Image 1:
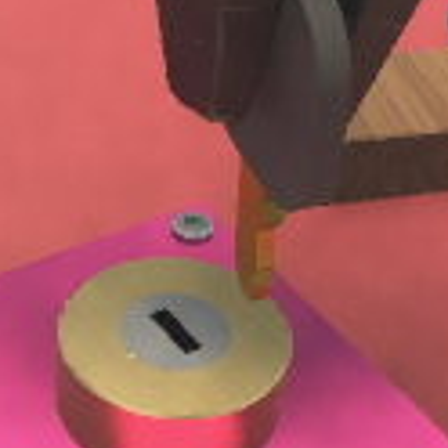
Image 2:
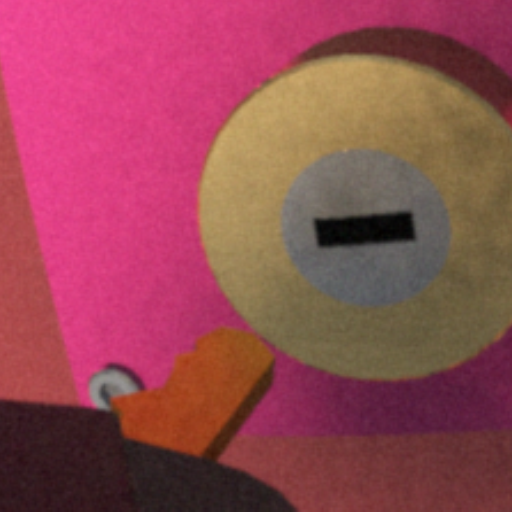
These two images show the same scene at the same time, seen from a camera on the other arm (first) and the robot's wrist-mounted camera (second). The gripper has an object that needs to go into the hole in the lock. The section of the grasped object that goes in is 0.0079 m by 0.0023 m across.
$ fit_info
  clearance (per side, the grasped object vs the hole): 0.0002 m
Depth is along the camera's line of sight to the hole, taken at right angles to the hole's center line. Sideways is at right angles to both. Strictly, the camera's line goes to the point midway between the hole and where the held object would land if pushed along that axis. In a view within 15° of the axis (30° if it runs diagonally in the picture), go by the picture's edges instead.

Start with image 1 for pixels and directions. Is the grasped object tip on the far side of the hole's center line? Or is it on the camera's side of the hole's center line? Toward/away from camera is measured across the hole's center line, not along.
camera's side

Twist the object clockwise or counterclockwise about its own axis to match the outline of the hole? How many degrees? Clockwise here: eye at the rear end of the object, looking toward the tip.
14° counterclockwise

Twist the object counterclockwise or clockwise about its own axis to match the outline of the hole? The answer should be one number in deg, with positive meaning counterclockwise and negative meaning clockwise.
14

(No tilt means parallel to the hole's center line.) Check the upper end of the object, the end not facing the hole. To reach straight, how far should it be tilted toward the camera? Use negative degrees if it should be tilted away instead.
-2°

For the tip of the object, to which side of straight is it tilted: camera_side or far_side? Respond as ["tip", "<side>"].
["tip", "far_side"]

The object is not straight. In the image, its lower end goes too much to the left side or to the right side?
right

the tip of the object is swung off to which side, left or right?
right

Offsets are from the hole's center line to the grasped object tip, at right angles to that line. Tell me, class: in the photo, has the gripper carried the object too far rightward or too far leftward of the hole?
It has carried it too far rightward.

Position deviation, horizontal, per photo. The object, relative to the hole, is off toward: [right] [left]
Right
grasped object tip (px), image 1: [254, 293]
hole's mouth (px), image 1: [175, 331]
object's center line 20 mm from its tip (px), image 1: [266, 153]
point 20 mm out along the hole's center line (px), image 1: [189, 201]
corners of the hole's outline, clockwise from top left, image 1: [148, 314], [166, 307], [203, 347], [185, 355]
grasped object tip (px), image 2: [236, 342]
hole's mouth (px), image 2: [364, 229]
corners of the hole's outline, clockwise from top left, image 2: [312, 218], [412, 210], [417, 240], [318, 248]
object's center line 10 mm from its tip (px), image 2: [184, 402]
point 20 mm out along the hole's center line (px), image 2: [292, 346]
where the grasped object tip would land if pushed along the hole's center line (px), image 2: [278, 285]
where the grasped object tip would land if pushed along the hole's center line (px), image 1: [244, 358]
